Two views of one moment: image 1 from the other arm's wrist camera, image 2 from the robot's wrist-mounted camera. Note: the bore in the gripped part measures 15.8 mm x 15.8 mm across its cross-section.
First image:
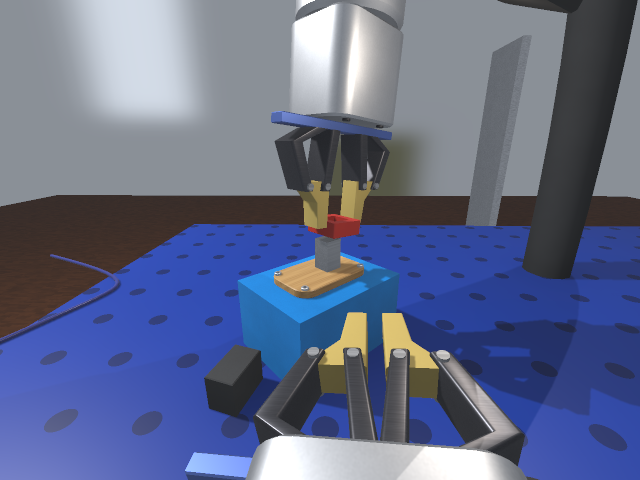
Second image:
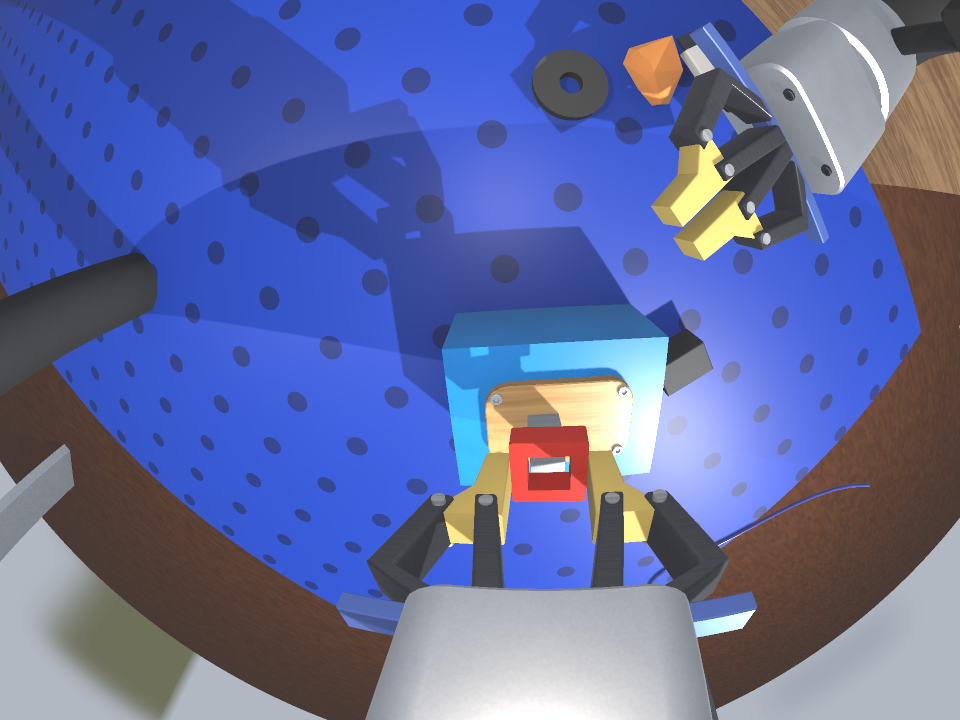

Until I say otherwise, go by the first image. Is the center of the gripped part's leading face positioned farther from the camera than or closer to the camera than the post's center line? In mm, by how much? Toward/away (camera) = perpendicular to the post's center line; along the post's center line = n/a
closer, 3.9 mm
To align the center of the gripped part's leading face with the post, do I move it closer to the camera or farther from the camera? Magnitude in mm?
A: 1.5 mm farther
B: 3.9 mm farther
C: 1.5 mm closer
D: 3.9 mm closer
B
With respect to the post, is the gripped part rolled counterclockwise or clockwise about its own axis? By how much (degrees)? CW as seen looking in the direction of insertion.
counterclockwise, 1 degree
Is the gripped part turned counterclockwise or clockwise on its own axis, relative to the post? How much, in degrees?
counterclockwise, 1 degree
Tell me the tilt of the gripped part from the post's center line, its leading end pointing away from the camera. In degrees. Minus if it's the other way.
-4
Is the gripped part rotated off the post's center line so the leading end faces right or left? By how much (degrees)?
left, 4 degrees
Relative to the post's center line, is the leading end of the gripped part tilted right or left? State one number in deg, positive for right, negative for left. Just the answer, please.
-4
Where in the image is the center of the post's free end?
[327, 238]
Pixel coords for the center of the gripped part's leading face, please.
[333, 232]
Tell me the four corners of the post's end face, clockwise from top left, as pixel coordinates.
[314, 238], [328, 234], [340, 238], [327, 242]
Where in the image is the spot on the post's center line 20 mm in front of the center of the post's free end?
[327, 213]
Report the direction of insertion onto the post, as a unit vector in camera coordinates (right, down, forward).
[0.00, 0.95, 0.32]
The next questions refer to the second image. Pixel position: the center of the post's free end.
[548, 458]
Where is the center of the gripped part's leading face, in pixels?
[549, 456]
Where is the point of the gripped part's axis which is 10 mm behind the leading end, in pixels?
[549, 472]
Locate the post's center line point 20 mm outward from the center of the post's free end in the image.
[553, 491]
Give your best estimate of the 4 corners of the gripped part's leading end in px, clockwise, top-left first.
[510, 427], [586, 424], [583, 482], [514, 484]
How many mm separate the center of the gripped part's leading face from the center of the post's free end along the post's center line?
6.1 mm
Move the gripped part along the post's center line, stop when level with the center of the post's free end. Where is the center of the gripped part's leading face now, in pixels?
[547, 447]
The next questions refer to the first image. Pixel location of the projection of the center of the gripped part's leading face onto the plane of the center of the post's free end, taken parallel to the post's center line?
[333, 240]
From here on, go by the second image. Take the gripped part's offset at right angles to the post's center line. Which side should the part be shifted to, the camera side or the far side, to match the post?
The far side, 5.8 mm.
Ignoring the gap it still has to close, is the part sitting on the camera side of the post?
Yes
